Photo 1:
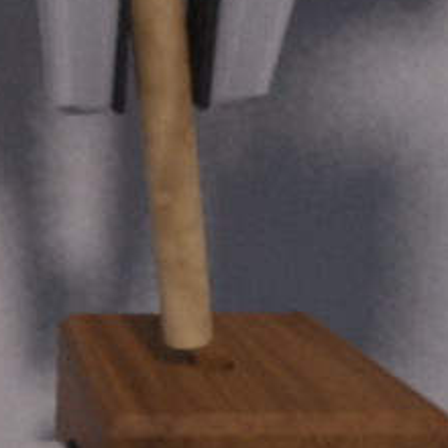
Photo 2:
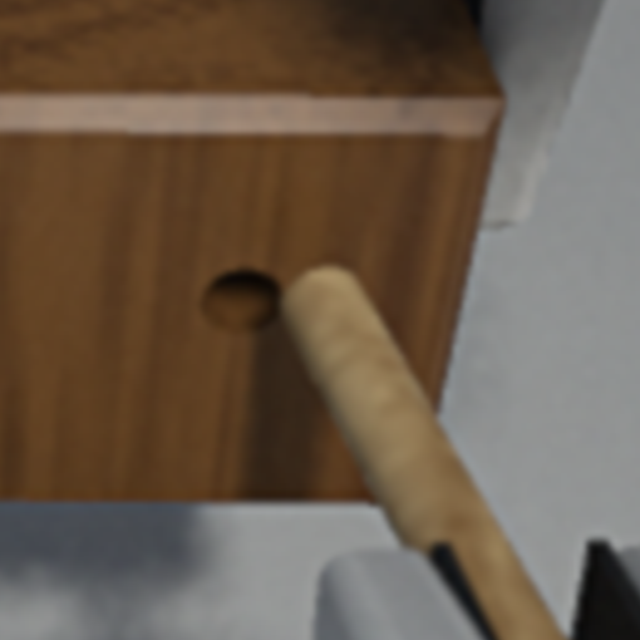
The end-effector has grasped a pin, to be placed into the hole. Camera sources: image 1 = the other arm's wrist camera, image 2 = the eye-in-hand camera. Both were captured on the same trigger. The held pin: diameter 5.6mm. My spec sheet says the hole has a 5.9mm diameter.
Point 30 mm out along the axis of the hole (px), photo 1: (236, 113)
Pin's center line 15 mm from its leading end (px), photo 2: (400, 447)
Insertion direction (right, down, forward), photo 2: [0.03, -0.59, 0.81]
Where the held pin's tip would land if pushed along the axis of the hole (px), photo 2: (309, 261)
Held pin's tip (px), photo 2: (318, 298)
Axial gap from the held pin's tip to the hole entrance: 4.2 mm
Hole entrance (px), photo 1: (210, 362)
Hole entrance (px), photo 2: (242, 301)

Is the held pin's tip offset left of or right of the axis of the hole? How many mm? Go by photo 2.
5.1 mm right

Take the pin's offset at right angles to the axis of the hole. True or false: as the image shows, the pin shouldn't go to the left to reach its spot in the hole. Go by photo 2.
False
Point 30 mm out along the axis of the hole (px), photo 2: (305, 624)
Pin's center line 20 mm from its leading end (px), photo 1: (171, 173)
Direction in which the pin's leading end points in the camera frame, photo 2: [-0.15, -0.58, 0.80]
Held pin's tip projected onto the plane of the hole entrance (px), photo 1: (185, 374)

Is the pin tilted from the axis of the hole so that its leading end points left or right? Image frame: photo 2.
Left

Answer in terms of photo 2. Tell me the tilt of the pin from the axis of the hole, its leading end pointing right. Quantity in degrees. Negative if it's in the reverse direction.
-10
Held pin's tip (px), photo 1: (188, 341)

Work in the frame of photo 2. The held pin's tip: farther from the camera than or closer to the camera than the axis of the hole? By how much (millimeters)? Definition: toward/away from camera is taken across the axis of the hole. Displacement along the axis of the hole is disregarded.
2.3 mm closer
